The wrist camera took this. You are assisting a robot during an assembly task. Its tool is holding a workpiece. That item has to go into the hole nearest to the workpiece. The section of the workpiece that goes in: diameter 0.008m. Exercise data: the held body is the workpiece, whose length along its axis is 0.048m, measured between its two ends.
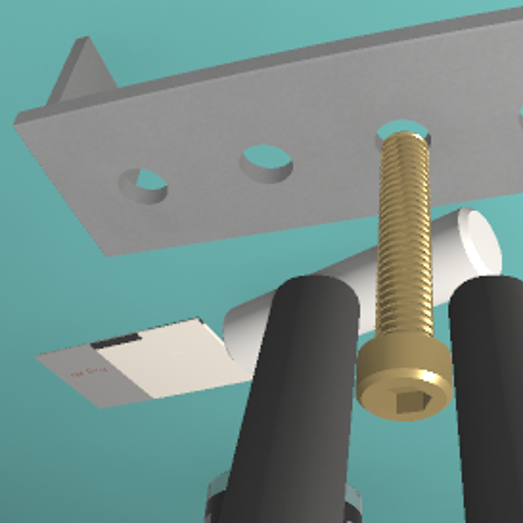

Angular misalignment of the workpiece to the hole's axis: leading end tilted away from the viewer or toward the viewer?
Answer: Away
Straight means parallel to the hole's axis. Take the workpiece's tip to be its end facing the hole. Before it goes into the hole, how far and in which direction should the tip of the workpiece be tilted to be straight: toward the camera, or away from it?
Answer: 2° toward the camera
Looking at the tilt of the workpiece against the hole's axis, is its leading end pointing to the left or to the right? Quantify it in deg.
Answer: 0°
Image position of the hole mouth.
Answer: (402, 141)
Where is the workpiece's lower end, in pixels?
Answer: (404, 148)
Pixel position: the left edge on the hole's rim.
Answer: (374, 141)
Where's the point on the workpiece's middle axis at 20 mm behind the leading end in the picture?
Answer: (404, 238)
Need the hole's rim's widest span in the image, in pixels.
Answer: 57
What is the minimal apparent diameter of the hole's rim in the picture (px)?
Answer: 41
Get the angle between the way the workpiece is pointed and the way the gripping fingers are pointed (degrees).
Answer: 20
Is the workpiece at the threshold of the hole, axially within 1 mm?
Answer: Yes
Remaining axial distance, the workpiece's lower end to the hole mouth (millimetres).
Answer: 0.3 mm
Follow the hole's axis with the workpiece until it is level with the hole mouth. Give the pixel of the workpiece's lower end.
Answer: (404, 147)
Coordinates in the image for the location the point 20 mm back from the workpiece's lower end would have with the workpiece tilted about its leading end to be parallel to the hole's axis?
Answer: (405, 241)
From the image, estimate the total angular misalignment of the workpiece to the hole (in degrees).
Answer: 2
